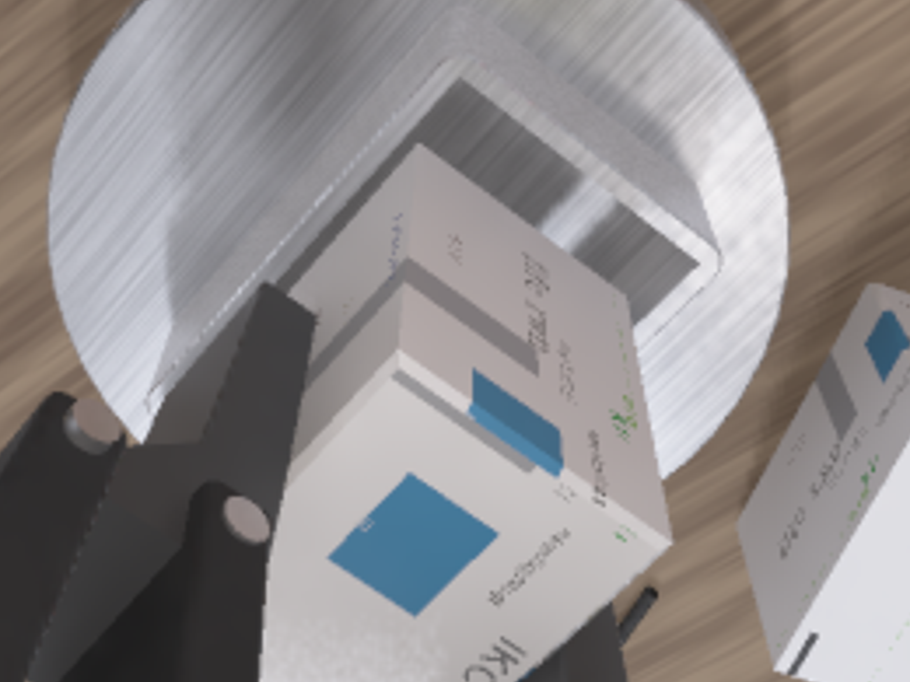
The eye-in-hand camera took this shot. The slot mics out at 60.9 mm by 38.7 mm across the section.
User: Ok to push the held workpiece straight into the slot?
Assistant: No. Move the held workpiece 0.4 cm to the right and 0.4 cm toward the viewer. Then guide it straight in.
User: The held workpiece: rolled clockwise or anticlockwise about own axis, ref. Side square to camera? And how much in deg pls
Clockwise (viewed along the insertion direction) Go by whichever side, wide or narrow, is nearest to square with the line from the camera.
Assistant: 32° clockwise
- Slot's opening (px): (423, 337)
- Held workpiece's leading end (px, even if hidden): (386, 365)
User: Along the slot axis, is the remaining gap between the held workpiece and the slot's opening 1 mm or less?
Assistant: Yes
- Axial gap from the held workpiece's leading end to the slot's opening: 0.0 cm
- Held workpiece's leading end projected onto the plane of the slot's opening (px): (387, 363)
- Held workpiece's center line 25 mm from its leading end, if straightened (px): (375, 482)
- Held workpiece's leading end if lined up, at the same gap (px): (423, 338)
